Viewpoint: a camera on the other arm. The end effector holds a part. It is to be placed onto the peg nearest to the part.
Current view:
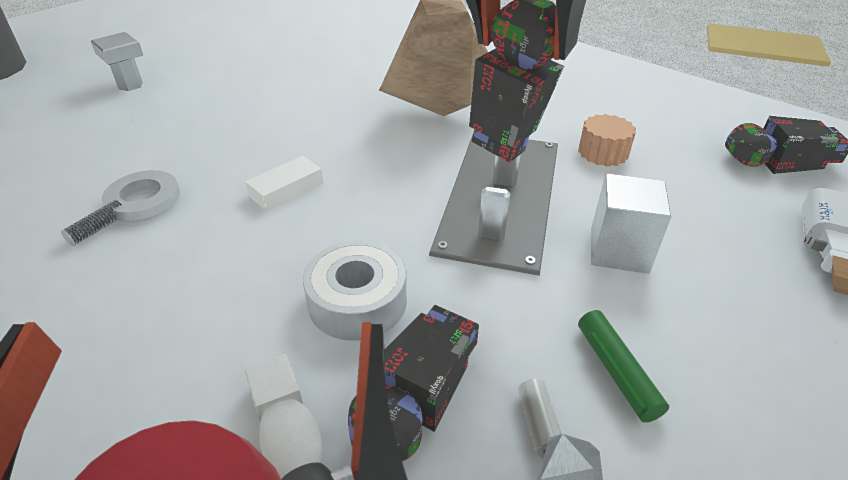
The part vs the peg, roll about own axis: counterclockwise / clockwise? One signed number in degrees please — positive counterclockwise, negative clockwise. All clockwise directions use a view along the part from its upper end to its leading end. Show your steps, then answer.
Across its leading end, its midline runs from [478, 135] to [517, 157]
Matched to the peg, that would run from [475, 140] to [521, 152]
So it's rolled about 24° clockwise
So: -24
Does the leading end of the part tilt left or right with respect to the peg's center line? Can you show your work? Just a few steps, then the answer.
Leading end at [498, 146]
50 mm back along its center line: [527, 38]
If it were straight, that would be at [510, 33]
The difference has a component of 17.0 px right
At about 2.67 px/mm, that's 17.0 / 2.67 = 6.4 mm
Its upper end leans asin(6.4 / 50) = 7° that way, so its leading end points left
So: Left
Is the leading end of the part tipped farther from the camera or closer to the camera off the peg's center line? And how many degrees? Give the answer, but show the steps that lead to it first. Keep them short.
Leading end at [498, 146]
50 mm back along its center line: [527, 38]
If it were straight, that would be at [510, 33]
The difference has a component of 3.0 px closer to the camera
At about 1.0 px/mm, that's 3.0 / 1.0 = 3.0 mm
Its upper end leans asin(3.0 / 50) = 3° that way, so its leading end points farther from the camera
So: Farther, 3 degrees
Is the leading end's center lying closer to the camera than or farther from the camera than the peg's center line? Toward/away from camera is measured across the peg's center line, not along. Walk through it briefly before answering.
Leading end at [498, 146], peg at [496, 190]
Gap along the axis ≈ 25.4 mm
Pushed straight on, it lands at [493, 192]
Its miss has a component of 2.9 px closer to the camera
Scale that way ≈ 1.25 px/mm
Offset = 2.9 / 1.25 = 2.3 mm
So: Closer
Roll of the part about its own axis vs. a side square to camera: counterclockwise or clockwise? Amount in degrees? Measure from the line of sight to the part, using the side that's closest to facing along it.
Clockwise, 25 degrees
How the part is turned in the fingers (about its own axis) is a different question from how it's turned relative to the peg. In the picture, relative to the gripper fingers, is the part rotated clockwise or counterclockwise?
It's rotated clockwise.
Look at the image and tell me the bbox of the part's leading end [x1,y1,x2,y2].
[470, 129, 525, 163]
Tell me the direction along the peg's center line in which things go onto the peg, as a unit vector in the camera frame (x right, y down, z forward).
[0.00, 0.76, 0.65]
